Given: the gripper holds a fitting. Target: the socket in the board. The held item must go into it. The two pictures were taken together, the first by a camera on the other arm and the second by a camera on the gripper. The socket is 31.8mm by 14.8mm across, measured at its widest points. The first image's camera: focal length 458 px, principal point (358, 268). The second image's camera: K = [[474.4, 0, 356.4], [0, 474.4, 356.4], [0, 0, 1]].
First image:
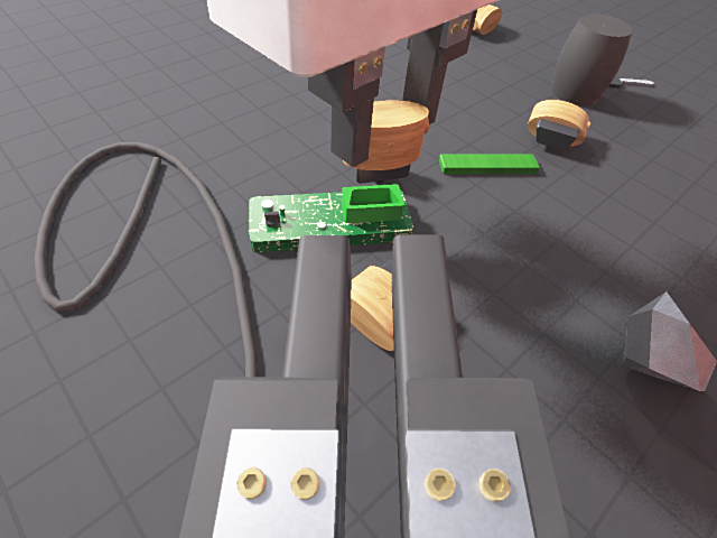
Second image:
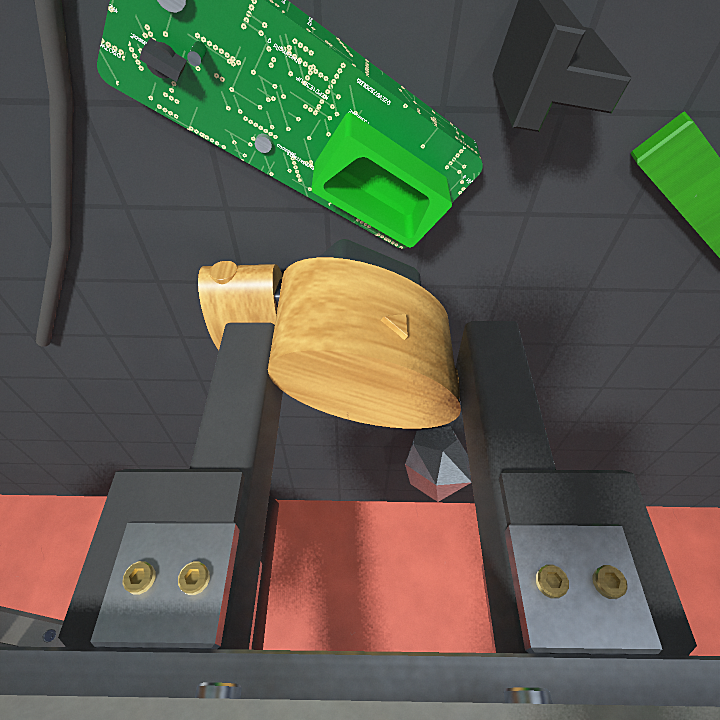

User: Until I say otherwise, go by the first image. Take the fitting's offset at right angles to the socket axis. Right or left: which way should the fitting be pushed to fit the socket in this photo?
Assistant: It should be pushed to the left.

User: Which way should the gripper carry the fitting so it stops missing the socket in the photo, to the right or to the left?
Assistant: It should carry it to the left.

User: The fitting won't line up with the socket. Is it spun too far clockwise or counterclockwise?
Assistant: It's spun 6.4° too far counterclockwise.

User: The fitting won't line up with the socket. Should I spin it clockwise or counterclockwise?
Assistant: Spin it 6.4° clockwise.

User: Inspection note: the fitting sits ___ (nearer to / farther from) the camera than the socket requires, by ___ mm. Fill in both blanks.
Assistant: Nearer to, 6.9 mm

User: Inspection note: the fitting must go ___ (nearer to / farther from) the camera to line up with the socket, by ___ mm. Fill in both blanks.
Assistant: Farther from, 6.9 mm
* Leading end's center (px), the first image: (379, 173)
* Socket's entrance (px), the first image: (373, 196)
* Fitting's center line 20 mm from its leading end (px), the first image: (383, 143)
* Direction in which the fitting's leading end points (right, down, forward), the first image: [-0.06, 0.63, 0.78]
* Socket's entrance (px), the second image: (382, 197)
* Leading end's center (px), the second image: (369, 271)
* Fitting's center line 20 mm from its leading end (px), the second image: (369, 328)
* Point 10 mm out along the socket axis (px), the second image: (383, 218)
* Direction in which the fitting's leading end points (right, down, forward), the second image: [0.01, -0.79, 0.62]
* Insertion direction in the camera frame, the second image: [0.01, -0.79, 0.62]
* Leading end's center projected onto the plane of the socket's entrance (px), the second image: (369, 216)
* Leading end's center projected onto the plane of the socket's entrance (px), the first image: (375, 204)
